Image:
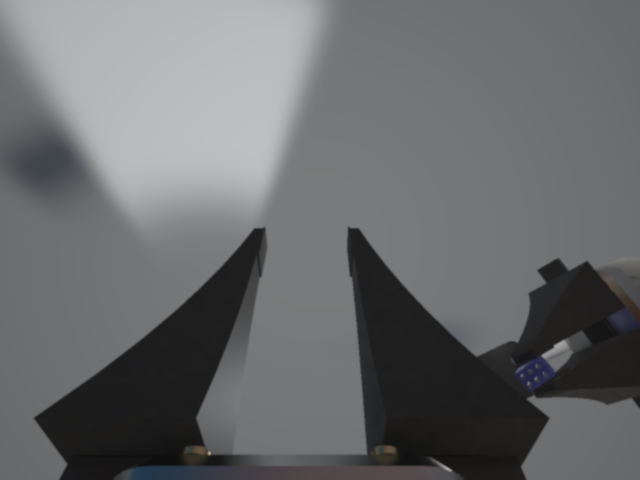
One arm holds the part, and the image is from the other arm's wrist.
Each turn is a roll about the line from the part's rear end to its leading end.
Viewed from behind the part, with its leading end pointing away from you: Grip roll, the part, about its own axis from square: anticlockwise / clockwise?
Clockwise
